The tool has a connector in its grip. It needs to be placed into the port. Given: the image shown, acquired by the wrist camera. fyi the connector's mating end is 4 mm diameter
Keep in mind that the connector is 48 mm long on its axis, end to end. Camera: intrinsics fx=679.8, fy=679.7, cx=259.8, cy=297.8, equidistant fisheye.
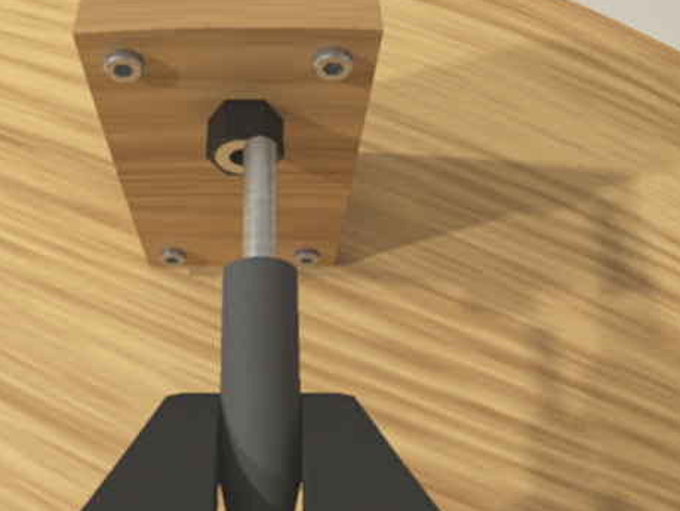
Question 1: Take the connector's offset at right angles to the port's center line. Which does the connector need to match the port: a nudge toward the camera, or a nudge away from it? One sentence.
It needs a nudge away from the camera.
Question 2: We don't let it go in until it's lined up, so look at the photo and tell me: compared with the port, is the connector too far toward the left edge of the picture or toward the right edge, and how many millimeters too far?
Toward the right edge, 1.9 mm
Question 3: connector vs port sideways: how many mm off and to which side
1.9 mm, right
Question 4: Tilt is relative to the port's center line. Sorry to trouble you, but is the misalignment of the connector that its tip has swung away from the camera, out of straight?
Yes
